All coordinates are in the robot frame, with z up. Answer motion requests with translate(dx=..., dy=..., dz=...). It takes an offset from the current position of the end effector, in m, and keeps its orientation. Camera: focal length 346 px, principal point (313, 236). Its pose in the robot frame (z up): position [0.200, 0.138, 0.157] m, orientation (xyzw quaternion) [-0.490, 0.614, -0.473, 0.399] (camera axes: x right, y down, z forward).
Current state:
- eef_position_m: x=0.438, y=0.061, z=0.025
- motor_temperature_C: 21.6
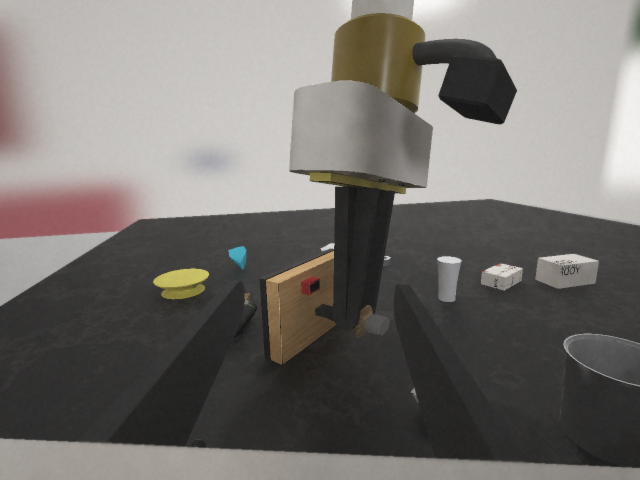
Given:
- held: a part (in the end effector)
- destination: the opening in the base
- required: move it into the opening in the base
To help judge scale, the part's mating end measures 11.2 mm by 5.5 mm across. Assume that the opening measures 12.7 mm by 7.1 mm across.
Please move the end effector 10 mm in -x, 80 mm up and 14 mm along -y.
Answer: translate(dx=-0.010, dy=-0.014, dz=0.080)
